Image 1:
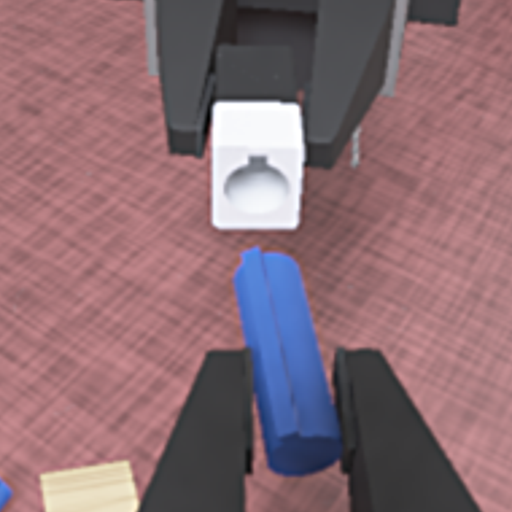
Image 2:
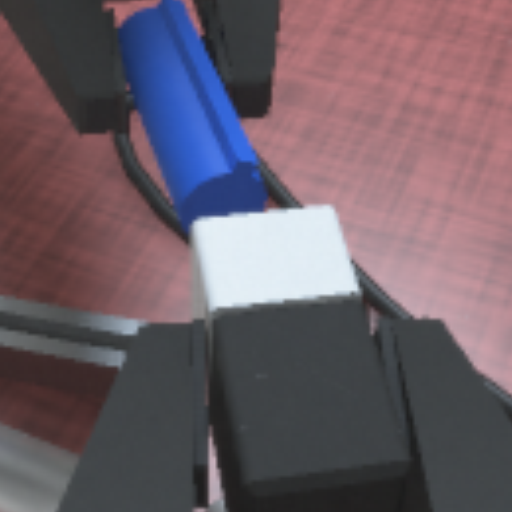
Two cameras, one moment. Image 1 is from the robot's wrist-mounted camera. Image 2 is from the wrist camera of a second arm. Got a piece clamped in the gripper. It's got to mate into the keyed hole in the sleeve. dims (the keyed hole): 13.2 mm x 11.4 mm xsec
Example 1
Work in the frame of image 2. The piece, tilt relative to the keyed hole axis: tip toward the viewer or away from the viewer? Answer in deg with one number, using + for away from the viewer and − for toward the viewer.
+1
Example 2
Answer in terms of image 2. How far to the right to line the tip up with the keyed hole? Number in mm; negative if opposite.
+2.5
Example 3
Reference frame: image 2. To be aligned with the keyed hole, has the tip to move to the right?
yes
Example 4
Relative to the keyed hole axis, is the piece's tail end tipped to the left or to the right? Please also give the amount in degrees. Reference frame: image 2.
left, 8°
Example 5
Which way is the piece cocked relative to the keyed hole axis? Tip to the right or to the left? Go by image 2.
right
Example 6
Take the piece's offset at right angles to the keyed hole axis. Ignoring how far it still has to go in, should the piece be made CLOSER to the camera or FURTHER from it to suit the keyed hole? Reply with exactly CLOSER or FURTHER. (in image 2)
CLOSER
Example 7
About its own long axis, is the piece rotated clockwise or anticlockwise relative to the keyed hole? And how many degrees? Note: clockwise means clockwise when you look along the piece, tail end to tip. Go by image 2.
anticlockwise, 24°
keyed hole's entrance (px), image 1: [256, 188]
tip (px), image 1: [266, 277]
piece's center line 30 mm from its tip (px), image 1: [300, 431]
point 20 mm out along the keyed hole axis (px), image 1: [258, 273]
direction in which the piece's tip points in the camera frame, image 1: [-0.13, -0.67, 0.73]
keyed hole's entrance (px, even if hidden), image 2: [261, 272]
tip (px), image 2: [223, 207]
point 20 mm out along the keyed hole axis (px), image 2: [231, 148]
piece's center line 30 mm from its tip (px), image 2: [159, 57]
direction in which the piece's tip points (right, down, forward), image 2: [0.28, 0.63, -0.73]
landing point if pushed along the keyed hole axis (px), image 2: [245, 306]
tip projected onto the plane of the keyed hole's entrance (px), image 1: [264, 211]
